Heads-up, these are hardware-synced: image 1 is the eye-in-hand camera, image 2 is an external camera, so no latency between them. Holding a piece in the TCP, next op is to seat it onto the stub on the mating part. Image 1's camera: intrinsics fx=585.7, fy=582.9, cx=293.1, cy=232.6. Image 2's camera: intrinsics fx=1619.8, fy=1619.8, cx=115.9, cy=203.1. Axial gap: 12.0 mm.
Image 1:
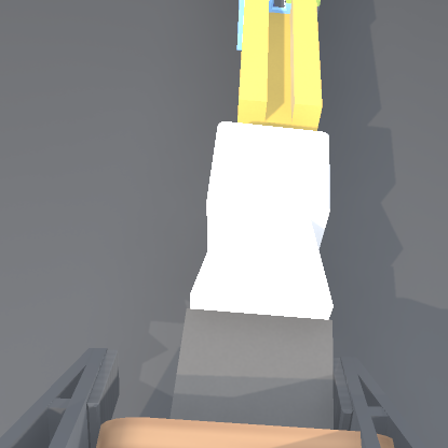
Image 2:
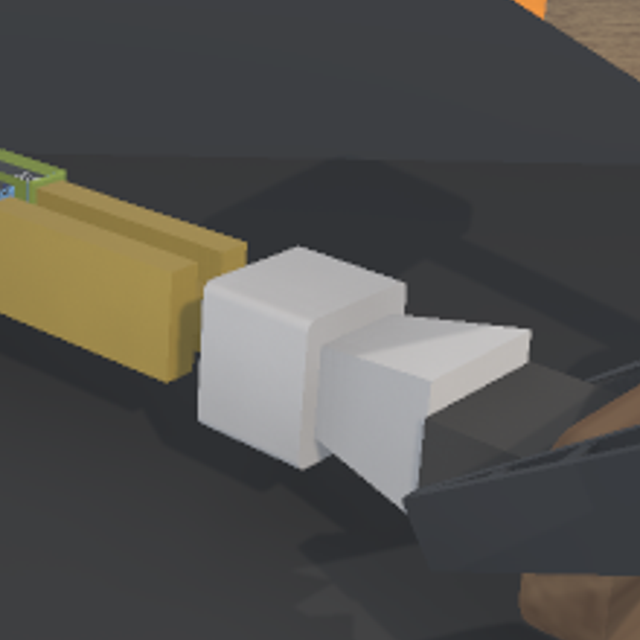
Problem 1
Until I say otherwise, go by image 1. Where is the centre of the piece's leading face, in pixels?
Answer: (269, 163)
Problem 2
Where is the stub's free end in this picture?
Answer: (276, 132)
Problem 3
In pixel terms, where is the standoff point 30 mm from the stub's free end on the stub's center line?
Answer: (276, 216)
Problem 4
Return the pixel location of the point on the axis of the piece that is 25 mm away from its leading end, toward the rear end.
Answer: (264, 238)
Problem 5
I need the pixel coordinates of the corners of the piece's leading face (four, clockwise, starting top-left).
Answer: (217, 119), (330, 131), (314, 200), (216, 190)
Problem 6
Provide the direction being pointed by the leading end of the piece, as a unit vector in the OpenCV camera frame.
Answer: [0.03, -0.82, 0.57]
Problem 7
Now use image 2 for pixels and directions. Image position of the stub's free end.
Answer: (207, 311)
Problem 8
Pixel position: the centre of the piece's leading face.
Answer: (250, 333)
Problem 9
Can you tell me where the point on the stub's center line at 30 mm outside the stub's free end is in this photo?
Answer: (334, 359)
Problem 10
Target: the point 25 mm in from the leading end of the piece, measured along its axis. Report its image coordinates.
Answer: (357, 376)
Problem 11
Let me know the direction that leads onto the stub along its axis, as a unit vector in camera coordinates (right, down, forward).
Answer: [-0.74, -0.25, 0.63]
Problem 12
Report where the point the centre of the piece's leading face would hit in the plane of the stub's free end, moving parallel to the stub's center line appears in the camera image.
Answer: (201, 314)
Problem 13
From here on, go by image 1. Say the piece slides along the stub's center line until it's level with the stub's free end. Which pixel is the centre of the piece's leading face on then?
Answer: (270, 131)
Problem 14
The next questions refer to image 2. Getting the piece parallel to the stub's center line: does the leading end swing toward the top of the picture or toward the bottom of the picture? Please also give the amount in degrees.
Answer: 1.0° down
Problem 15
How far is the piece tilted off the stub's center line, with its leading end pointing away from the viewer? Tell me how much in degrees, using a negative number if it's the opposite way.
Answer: +2.2
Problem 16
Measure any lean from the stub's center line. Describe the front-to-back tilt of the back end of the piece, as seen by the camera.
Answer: Leaning toward the camera
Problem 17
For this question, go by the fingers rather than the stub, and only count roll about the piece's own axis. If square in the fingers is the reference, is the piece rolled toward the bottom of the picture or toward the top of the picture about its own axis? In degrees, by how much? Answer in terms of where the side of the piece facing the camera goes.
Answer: 0.0°
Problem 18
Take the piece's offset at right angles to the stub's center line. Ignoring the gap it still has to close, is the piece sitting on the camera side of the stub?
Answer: Yes
